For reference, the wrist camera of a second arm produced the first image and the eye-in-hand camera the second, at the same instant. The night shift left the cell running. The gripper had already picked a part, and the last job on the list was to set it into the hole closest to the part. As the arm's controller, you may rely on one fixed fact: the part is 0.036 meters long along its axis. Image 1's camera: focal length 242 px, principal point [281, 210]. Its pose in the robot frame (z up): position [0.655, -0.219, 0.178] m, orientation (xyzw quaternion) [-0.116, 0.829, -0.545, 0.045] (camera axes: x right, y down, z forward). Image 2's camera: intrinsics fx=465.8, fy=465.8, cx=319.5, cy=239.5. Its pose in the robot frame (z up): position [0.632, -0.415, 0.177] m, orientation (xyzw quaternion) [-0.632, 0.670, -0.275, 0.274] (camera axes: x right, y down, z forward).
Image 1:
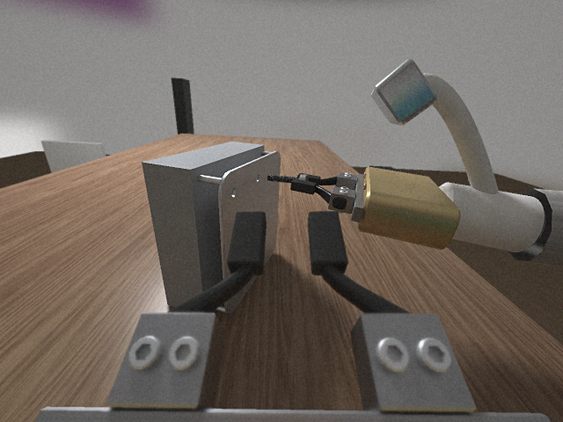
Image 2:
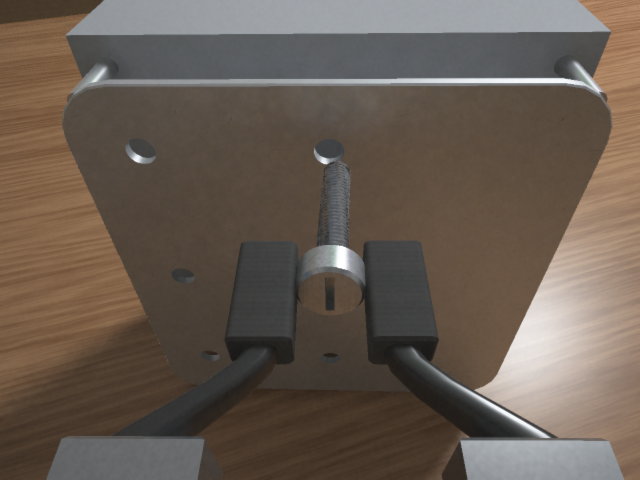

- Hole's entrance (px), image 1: [258, 177]
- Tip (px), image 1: [268, 177]
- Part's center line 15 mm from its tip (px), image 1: [283, 179]
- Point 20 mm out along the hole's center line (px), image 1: [278, 180]
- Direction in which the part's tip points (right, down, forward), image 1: [-0.94, -0.13, 0.32]
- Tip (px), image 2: [336, 171]
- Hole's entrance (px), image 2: [329, 151]
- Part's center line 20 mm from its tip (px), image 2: [333, 230]
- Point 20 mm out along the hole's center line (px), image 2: [327, 207]
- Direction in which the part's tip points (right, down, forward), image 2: [0.06, -0.66, 0.75]
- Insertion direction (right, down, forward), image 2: [0.03, -0.70, 0.72]
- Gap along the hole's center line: 9.0 mm
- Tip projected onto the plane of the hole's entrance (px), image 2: [337, 148]
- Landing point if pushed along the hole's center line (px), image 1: [258, 176]
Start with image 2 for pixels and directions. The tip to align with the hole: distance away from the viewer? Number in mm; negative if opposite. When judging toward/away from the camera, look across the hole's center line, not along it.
1.0
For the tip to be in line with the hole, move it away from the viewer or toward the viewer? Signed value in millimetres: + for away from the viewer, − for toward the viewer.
1.0
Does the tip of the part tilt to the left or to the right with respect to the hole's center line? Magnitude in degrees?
1° right
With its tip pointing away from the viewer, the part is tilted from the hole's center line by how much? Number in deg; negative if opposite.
3
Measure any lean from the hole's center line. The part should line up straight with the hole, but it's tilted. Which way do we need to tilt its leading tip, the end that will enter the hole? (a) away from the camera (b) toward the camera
b
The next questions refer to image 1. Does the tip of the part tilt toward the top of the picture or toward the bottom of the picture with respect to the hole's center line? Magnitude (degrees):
3° down
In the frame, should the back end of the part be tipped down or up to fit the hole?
down
